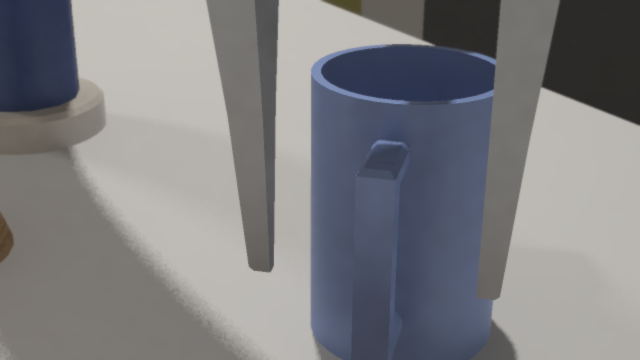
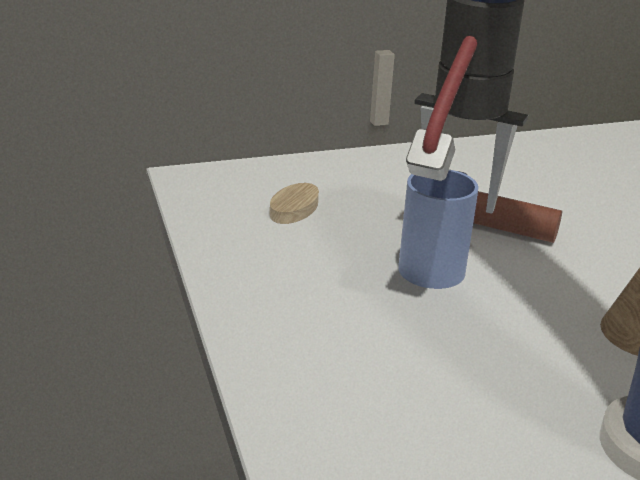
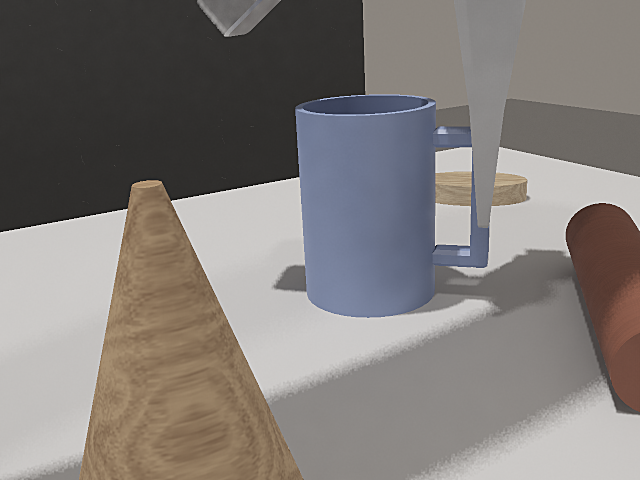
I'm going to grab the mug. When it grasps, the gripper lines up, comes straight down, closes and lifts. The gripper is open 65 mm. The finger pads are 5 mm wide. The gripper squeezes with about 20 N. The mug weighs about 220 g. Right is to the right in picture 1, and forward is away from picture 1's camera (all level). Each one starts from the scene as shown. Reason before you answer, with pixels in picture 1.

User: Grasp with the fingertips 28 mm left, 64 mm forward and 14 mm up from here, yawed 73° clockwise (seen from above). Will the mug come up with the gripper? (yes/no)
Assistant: Open fingertips: (285, 129) and (291, 197)
Their height above the table: 66 mm
Way in: clear.
Between the pads: nothing. They close 5 mm to the side of it.
Answer: no

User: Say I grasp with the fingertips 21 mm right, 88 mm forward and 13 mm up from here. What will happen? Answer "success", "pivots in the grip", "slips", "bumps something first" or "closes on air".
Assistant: Open fingertips: (333, 133) and (497, 148)
Their height above the table: 64 mm
Way in: clear.
The fingers overlap it by 38 mm from their tips.
They meet a corner or a slope.
That's too steep for friction to hold.
Answer: slips

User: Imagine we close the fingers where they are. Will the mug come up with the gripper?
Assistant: Open fingertips: (272, 269) and (476, 294)
Their height above the table: 51 mm
Way in: clear.
The fingers overlap it by 38 mm from their tips.
Width at the pads: 11 mm
Once gripped, the pads press on it head-on.
Weight: about 220 g
Center of mass: (401, 225), 55 mm horizontally from the middle of where it's gripped
The pads can hold that.
Answer: Yes.
